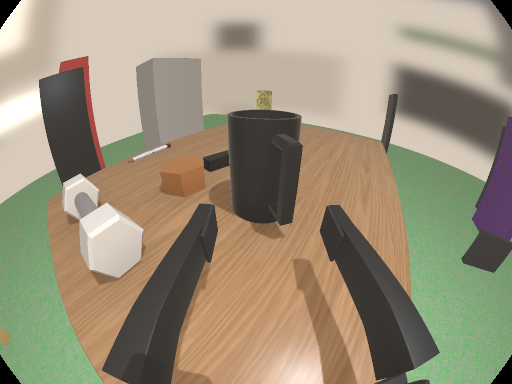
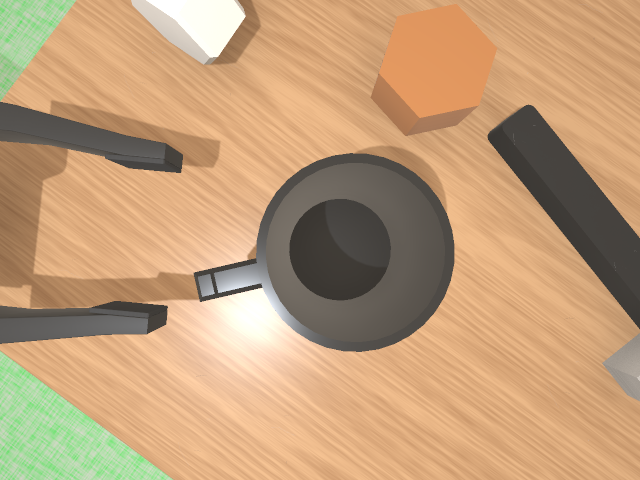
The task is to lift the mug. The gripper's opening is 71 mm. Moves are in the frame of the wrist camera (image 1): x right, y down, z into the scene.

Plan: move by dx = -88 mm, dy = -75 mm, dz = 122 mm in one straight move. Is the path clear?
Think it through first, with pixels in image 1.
Path of the gripper's tip: [270, 219] to [198, 149]
Height above the table: 51 mm to 51 mm
After 36 mm, a finger hits the mug at [288, 205].
Answer: No.
